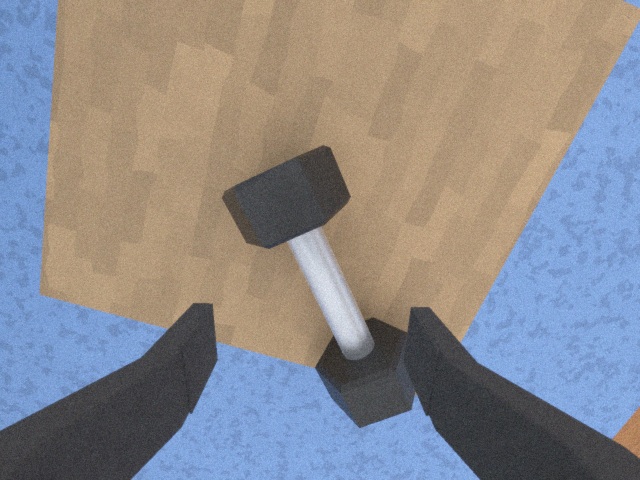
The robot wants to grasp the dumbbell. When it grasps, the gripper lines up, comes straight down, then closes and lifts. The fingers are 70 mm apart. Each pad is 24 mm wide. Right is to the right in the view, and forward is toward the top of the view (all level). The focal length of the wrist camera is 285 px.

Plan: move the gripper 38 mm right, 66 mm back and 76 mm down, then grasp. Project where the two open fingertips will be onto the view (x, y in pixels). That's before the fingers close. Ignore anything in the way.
[318, 348] and [419, 349]

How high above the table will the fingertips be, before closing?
40 mm

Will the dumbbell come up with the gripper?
No

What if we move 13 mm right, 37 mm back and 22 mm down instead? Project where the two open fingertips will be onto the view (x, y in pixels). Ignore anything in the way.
[266, 371] and [412, 373]

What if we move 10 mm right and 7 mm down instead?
[248, 320] and [427, 323]
